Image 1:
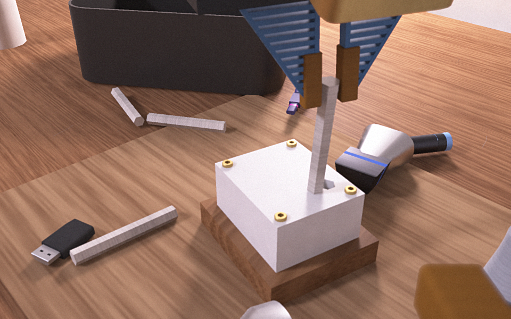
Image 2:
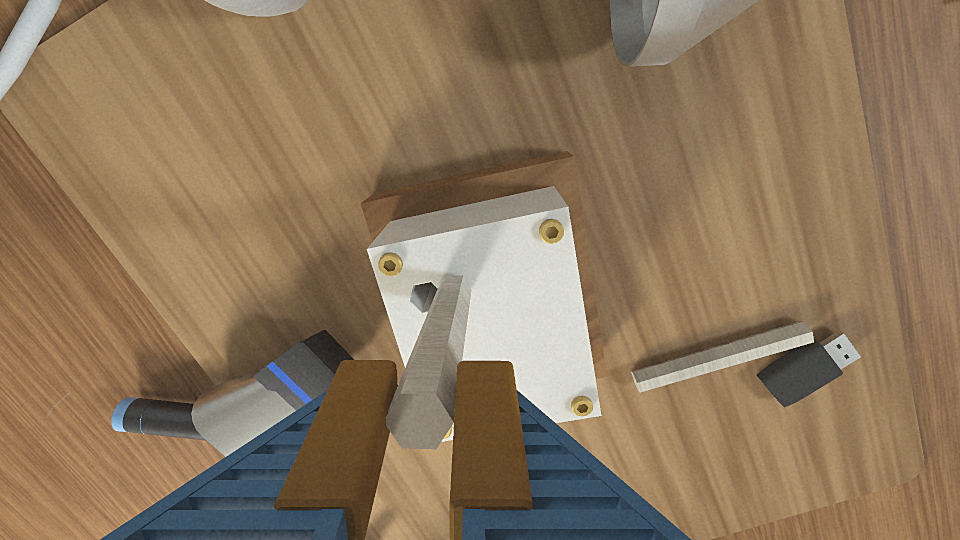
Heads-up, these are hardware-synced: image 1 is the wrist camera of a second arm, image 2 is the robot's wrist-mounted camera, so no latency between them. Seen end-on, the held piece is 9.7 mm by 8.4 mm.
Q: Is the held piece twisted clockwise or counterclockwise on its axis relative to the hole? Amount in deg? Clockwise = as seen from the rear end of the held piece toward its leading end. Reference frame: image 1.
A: 13 degrees clockwise

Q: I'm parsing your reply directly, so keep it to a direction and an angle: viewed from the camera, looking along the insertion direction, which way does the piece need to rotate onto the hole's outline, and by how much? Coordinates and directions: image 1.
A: counterclockwise 13°

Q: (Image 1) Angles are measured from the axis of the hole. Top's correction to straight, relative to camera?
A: 7° away from the camera.

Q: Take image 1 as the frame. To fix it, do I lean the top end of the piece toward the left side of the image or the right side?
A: Left side

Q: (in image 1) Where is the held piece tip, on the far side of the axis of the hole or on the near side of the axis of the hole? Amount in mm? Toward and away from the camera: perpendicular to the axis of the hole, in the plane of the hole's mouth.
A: 6 mm to the near side

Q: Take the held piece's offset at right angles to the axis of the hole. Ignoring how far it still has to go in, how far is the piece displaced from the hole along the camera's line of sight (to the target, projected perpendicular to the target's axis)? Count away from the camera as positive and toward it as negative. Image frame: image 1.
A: -6 mm

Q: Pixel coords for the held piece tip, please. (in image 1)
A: x=315, y=188

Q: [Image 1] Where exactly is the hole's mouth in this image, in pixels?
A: x=326, y=184

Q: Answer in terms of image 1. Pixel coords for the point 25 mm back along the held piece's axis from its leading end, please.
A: x=320, y=153

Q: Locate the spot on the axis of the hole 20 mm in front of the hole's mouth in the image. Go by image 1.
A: x=329, y=153

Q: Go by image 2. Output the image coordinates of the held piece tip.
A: x=454, y=289

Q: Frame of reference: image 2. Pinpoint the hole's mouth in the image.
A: x=426, y=297

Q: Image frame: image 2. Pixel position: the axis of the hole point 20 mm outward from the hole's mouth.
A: x=415, y=330

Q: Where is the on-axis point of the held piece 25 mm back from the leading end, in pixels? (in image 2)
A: x=446, y=318

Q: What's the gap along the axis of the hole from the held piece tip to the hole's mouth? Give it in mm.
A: 1 mm

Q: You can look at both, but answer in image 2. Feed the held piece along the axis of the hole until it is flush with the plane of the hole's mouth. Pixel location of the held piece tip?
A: x=454, y=289

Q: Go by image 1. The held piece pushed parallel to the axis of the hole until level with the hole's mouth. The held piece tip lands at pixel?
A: x=315, y=189

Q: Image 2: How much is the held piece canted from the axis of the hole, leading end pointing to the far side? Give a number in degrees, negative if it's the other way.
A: 7

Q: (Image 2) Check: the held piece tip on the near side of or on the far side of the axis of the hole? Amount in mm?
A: 5 mm to the near side

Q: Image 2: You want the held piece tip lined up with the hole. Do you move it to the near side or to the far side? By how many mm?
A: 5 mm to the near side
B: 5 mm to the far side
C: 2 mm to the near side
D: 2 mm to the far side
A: B
